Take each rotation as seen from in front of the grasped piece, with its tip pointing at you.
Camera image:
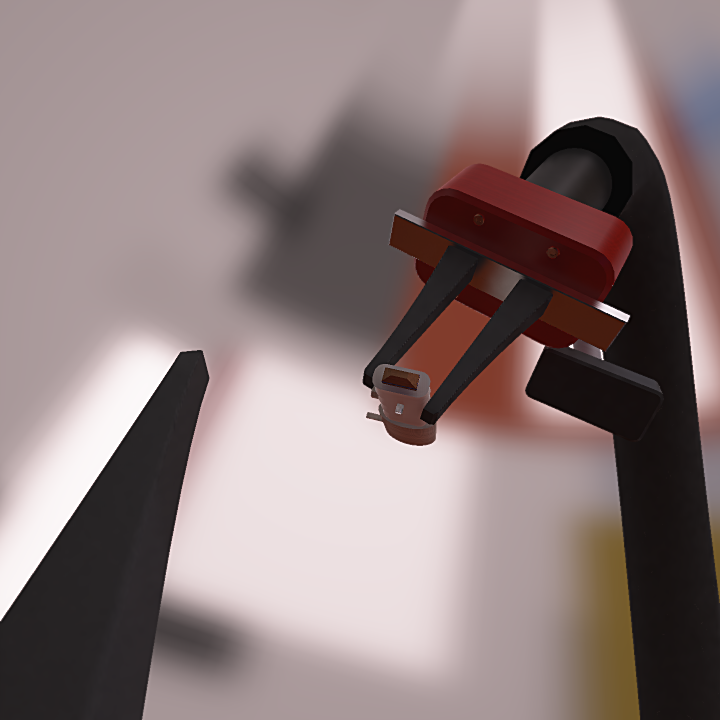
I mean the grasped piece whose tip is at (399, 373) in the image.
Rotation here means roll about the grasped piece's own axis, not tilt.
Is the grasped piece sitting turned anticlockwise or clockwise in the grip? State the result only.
Anticlockwise
